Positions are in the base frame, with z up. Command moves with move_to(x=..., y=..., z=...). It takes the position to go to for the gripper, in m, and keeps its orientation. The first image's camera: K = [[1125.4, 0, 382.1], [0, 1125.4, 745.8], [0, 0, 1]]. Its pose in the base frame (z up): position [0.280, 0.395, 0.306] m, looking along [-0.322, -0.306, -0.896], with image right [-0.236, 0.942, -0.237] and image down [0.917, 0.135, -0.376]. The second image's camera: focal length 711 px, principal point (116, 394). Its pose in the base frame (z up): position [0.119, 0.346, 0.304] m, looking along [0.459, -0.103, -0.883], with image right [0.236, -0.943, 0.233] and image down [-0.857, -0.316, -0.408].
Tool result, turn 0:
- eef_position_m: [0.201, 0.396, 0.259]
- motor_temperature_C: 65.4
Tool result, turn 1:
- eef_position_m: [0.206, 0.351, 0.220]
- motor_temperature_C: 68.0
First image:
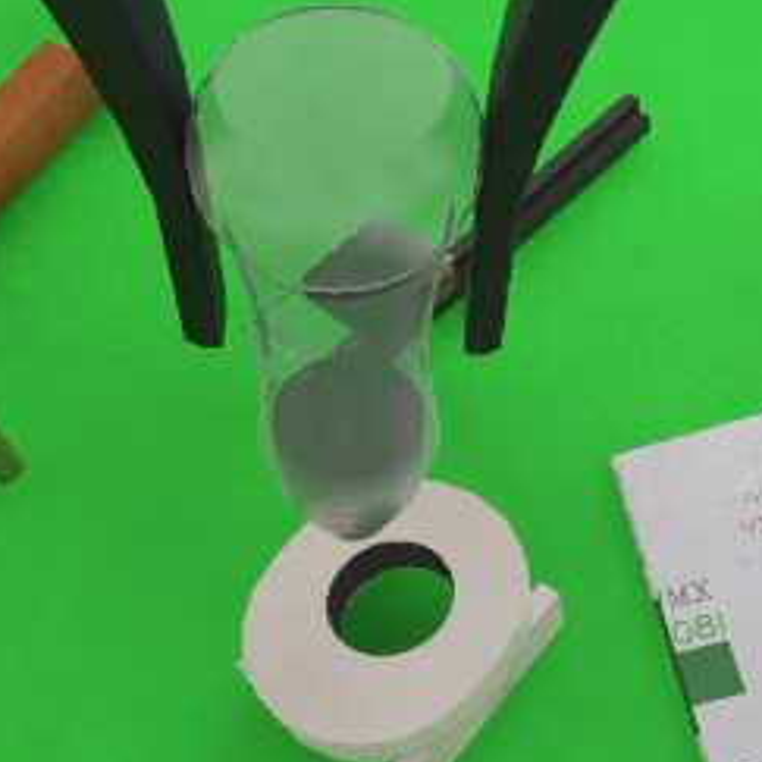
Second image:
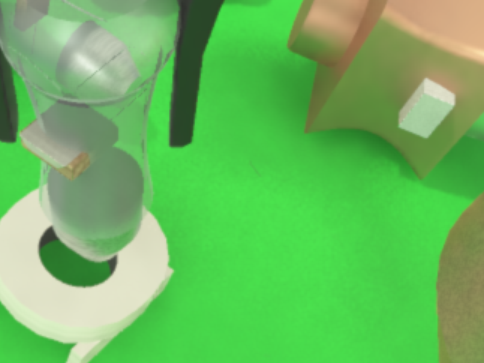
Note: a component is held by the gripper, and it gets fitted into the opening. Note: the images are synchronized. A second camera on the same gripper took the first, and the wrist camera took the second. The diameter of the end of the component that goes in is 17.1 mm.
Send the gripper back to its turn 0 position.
move_to(x=0.201, y=0.396, z=0.259)
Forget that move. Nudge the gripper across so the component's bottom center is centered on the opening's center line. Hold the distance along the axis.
move_to(x=0.211, y=0.354, z=0.220)
